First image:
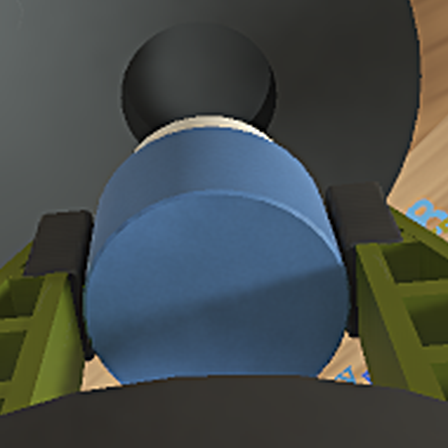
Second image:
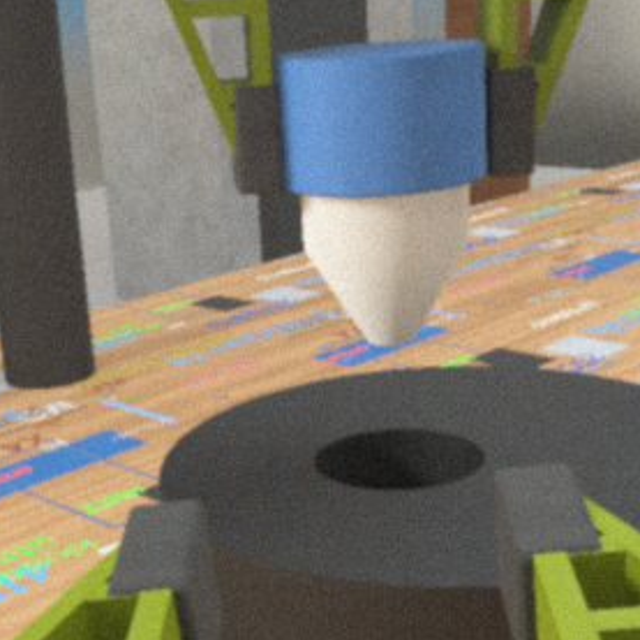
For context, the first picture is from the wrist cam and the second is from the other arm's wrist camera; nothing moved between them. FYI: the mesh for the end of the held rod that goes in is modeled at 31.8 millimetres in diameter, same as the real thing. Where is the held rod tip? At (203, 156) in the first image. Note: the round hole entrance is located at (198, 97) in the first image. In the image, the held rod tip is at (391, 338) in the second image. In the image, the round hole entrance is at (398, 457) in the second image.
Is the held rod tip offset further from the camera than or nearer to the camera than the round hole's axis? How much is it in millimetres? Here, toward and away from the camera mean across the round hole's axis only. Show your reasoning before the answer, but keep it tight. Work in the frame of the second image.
The second image: tip at (391, 338), round hole at (398, 457)
The first image: tip at (203, 156), round hole at (198, 97)
Let g be the gap along the axis, d the offset away from the second image's camera, and s the offset to the right in the second image
s ≈ -0.8 mm
In the second image it looks 23.5 mm out along the axis: 0.93 g + 0.36 d = 23.5
In the first image it looks 11.6 mm out along the axis: 0.35 g + 0.93 d - 0.1 s = 11.6
Solving: g = 24.0 mm, d = 3.4 mm
Answer: 3.4 mm further
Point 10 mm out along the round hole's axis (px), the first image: (199, 114)
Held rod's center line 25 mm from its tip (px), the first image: (208, 214)
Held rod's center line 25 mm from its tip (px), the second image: (385, 212)
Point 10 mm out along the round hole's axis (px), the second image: (397, 410)
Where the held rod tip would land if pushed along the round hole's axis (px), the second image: (394, 451)
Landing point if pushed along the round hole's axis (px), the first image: (200, 112)
